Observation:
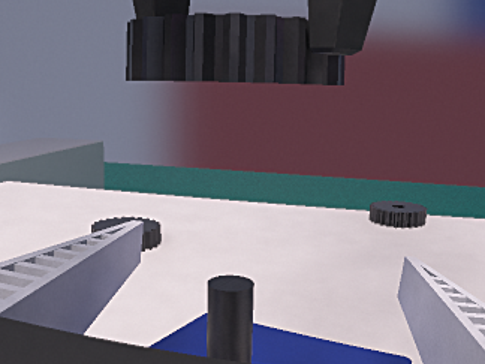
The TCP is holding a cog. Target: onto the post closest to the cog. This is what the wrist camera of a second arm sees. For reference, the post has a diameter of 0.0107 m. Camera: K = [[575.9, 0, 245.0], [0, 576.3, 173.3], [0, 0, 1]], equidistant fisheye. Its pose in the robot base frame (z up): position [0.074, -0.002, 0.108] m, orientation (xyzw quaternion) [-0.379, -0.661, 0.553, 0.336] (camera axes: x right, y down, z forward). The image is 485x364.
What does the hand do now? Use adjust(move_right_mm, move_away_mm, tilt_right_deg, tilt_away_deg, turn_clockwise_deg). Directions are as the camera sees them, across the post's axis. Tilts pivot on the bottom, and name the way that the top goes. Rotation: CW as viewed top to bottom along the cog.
adjust(0.0, 0.0, 0, 0, 0)
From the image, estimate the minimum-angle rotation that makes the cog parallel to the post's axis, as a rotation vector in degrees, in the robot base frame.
[0, 0, 0]
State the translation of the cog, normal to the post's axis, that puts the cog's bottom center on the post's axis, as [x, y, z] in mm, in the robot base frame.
[0.0, 0.0, 0.0]
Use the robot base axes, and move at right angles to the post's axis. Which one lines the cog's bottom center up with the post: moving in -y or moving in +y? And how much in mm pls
0.0 mm
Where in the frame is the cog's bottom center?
[235, 81]
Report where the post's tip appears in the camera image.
[230, 282]
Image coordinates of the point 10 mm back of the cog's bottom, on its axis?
[236, 35]
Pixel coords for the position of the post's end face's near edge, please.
[230, 291]
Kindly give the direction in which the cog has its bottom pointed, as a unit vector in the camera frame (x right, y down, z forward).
[-0.03, 0.99, 0.16]
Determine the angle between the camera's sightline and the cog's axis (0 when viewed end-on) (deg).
90
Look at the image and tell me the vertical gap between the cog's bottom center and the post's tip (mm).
45.0
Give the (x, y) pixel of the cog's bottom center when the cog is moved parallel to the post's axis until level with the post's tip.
[230, 282]
